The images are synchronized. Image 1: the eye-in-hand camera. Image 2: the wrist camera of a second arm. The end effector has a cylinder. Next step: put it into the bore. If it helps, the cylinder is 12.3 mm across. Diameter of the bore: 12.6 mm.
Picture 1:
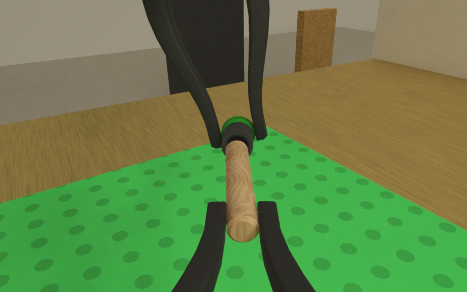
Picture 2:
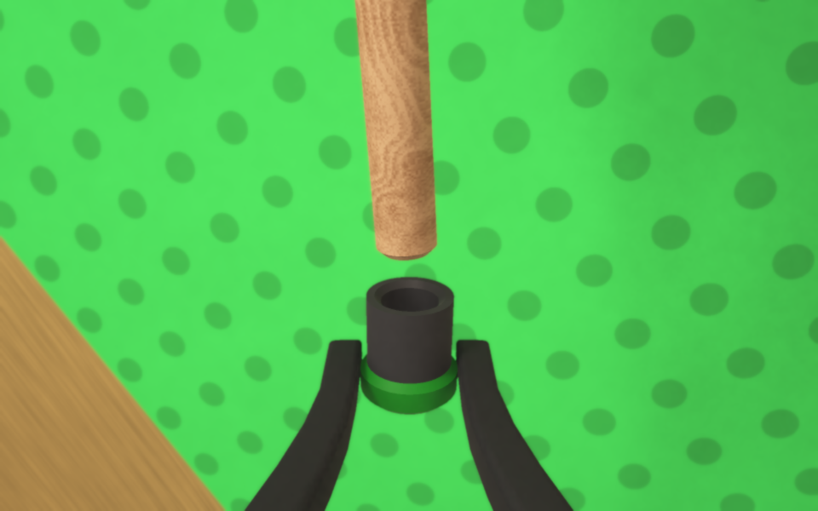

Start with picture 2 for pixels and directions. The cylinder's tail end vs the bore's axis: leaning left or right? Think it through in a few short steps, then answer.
Leading end at (407, 251)
30 mm back along its center line: (397, 100)
If it were straight, that would be at (409, 99)
The difference has a component of 11.8 px left
At about 5.47 px/mm, that's 11.8 / 5.47 = 2.2 mm
Its tail end leans asin(2.2 / 30) = 4° that way, so its leading end points right
=> Left

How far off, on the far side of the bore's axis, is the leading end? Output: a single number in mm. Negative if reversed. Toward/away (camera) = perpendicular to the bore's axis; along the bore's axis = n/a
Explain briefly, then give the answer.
Picture 2: leading end at (407, 251), bore at (410, 294)
Picture 1: leading end at (236, 149), bore at (237, 146)
Let g be the gap along the axis, d the offset away from picture 2's camera, and s the offset to the right in picture 2
s ≈ -0.7 mm
In picture 2 it looks 8.7 mm out along the axis: 0.9 g + 0.44 d = 8.7
In picture 1 it looks 1.8 mm out along the axis: 0.42 g + 0.87 d + 0.26 s = 1.8
Solving: g = 11.2 mm, d = -3.1 mm
=> -3.1
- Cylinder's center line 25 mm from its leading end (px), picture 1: (238, 170)
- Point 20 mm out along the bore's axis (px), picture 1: (235, 161)
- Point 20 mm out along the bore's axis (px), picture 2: (411, 205)
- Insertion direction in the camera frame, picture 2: [-0.01, 0.92, 0.38]
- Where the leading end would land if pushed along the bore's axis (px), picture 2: (406, 301)
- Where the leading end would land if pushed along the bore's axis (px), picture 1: (237, 141)
